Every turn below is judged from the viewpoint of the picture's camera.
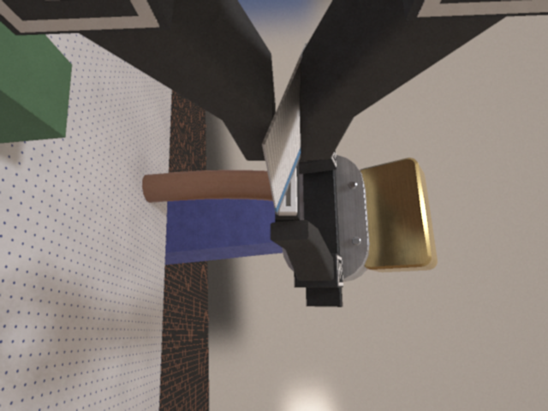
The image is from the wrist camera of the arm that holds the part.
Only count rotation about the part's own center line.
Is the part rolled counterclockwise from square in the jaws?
No
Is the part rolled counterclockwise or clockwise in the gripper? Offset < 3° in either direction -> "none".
Clockwise
